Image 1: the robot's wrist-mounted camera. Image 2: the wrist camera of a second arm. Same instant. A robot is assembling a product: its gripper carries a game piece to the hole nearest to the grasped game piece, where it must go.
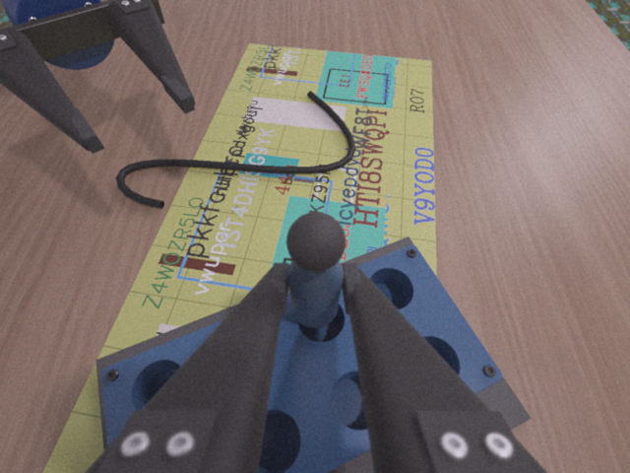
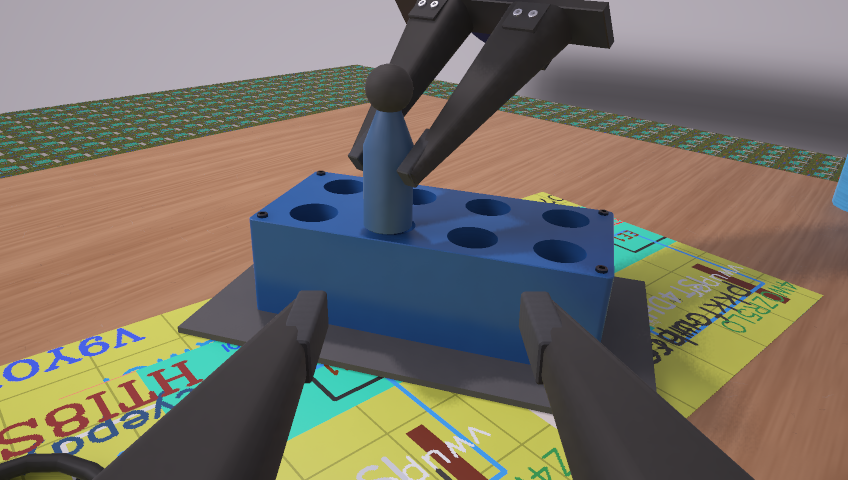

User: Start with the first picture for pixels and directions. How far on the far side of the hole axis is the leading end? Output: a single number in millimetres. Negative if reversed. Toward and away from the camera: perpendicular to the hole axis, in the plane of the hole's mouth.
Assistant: 5.5
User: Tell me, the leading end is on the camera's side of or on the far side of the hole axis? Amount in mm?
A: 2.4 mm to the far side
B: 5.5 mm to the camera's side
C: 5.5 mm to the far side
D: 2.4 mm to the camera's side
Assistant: C
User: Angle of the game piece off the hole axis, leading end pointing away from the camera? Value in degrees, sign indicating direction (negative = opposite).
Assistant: 0
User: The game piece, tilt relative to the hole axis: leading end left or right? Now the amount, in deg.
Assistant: 0°
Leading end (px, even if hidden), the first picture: (315, 305)
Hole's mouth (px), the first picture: (321, 317)
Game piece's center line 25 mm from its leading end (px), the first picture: (315, 286)
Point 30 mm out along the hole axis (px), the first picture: (322, 296)
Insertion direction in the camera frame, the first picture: [0.00, 0.52, 0.86]
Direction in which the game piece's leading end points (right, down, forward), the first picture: [-0.01, 0.52, 0.85]
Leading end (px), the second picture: (387, 224)
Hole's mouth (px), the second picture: (390, 224)
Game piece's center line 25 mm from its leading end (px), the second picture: (388, 175)
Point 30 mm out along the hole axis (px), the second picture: (392, 166)
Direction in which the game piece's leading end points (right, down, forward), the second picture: [-0.03, 0.90, 0.43]
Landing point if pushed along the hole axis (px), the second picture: (387, 229)
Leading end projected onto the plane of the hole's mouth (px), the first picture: (315, 307)
